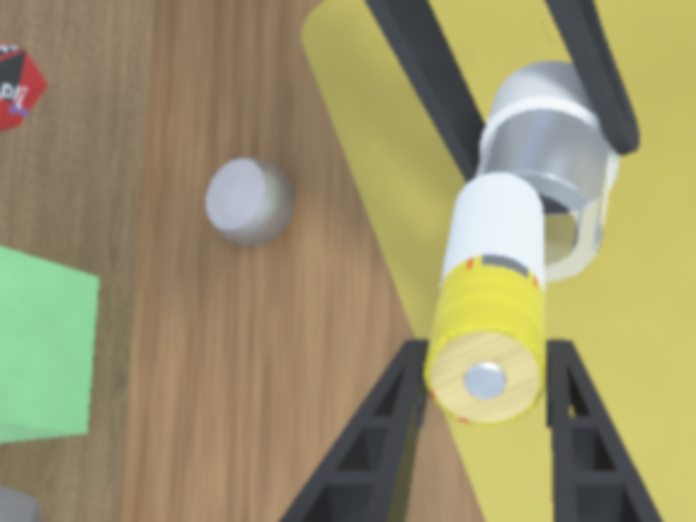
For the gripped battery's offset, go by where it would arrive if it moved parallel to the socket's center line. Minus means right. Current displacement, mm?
8.8 mm

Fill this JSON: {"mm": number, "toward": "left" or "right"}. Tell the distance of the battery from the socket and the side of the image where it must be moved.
{"mm": 8.8, "toward": "right"}

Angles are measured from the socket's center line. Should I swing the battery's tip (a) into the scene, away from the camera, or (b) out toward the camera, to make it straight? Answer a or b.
b

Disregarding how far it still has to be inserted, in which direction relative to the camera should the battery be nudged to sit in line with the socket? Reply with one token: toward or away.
away

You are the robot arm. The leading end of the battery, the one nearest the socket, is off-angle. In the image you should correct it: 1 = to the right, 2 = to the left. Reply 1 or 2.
1

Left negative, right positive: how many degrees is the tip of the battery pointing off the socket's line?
-5°
